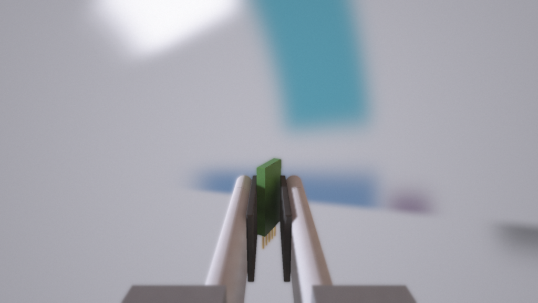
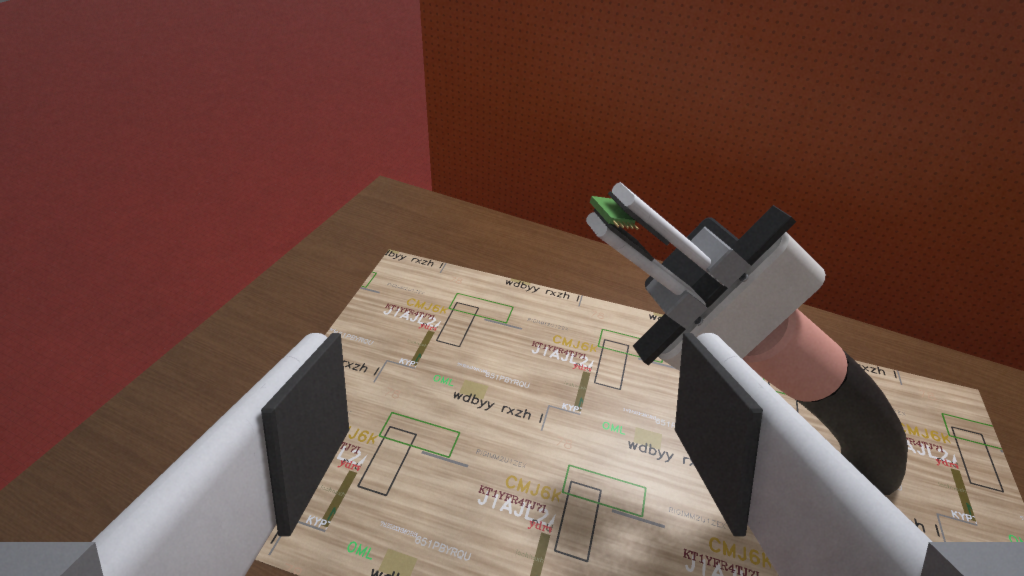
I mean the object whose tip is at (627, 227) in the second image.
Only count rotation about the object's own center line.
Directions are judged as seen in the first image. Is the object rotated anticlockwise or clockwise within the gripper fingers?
Clockwise
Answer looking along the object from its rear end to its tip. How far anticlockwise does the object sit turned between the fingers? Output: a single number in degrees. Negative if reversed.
-27.3
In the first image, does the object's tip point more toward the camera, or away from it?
Away
